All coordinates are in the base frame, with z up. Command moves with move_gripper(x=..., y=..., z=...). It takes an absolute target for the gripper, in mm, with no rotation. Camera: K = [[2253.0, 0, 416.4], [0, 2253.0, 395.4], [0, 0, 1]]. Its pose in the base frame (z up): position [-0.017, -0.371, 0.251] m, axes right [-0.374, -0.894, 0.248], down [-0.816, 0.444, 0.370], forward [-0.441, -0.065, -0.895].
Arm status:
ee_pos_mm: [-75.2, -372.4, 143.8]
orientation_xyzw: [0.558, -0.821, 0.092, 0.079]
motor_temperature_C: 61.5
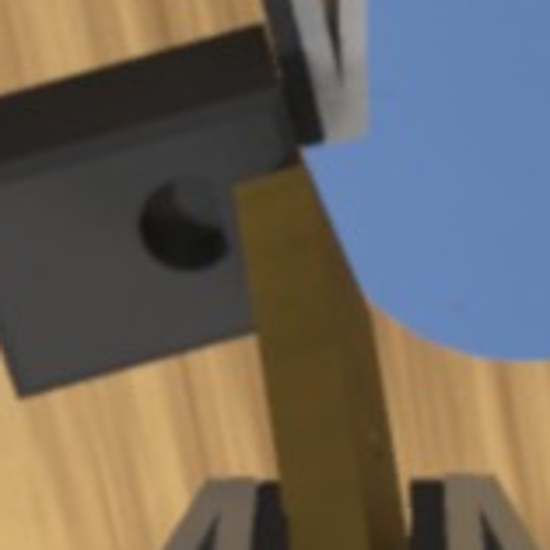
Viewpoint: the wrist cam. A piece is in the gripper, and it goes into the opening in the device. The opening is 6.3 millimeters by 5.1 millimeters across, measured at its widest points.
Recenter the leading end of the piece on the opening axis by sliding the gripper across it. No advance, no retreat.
move_gripper(x=-74.4, y=-365.4, z=143.0)

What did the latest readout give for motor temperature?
61.5 C
